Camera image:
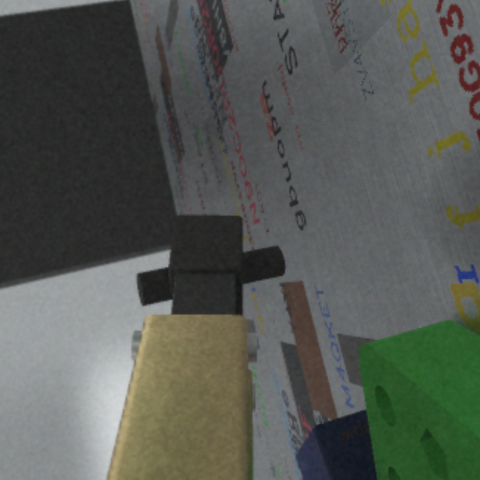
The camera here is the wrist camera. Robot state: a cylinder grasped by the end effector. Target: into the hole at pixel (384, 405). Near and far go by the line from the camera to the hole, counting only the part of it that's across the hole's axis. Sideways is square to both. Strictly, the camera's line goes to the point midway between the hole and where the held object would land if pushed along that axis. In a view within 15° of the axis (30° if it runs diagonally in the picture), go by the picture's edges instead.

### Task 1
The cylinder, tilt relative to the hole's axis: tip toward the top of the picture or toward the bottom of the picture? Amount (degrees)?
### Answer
Down, 1 degree
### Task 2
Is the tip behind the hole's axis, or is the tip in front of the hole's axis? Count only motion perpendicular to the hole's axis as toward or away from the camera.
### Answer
Behind
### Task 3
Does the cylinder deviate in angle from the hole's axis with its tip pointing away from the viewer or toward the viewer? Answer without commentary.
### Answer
Away
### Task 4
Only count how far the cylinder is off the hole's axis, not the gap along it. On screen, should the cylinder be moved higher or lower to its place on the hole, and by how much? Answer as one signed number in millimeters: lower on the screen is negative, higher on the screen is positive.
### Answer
-33.2 mm
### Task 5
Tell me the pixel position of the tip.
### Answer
(279, 260)
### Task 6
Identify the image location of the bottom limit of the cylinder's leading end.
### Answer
(283, 275)
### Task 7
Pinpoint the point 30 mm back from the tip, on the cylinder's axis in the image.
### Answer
(154, 286)
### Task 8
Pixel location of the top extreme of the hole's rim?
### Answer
(378, 384)
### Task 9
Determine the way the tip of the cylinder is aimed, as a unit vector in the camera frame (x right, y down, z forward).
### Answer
[0.94, -0.12, 0.32]
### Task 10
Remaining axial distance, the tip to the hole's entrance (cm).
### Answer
0.60 cm
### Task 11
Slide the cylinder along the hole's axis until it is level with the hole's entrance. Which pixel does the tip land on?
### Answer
(302, 254)
